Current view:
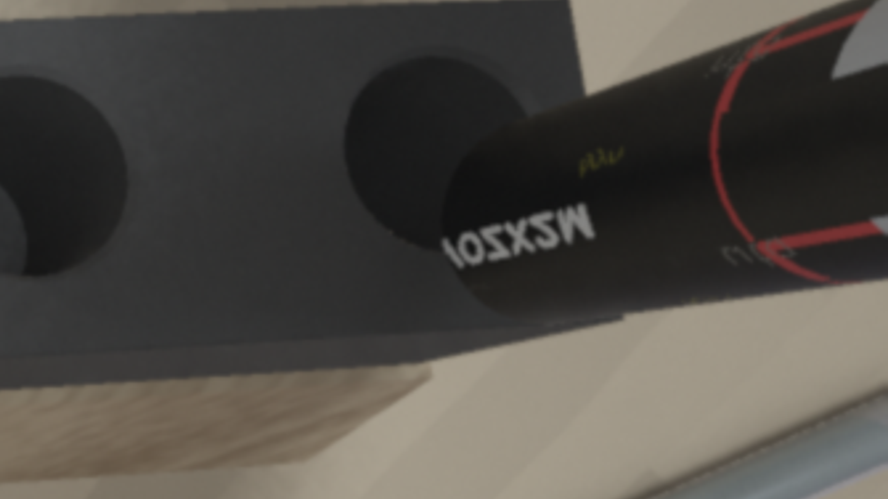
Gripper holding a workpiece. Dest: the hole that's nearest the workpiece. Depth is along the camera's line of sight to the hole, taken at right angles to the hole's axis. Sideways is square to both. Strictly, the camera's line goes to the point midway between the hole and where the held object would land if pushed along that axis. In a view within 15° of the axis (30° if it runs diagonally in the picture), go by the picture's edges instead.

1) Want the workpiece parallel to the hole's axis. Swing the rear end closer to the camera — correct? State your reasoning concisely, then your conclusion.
Tip at [542, 221]
20 mm back along its center line: [786, 161]
If it were straight, that would be at [798, 136]
The difference has a component of 19.3 px closer to the camera
At about 11.27 px/mm, that's 19.3 / 11.27 = 1.7 mm
Its rear end leans asin(1.7 / 20) = 5° that way, so its tip points farther from the camera
Answer: no
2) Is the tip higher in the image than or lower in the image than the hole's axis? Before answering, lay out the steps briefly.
Tip at [542, 221], hole at [449, 150]
Gap along the axis ≈ 7.7 mm
Pushed straight in, it lands at [470, 245]
Its miss has a component of 96.7 px down in the image
Scale that way ≈ 9.14 px/mm
Offset = 96.7 / 9.14 = 10.6 mm
Answer: lower
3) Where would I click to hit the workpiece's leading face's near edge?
[445, 258]
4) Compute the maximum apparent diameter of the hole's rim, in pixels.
208
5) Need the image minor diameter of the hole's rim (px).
186
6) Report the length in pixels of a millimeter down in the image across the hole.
9.1
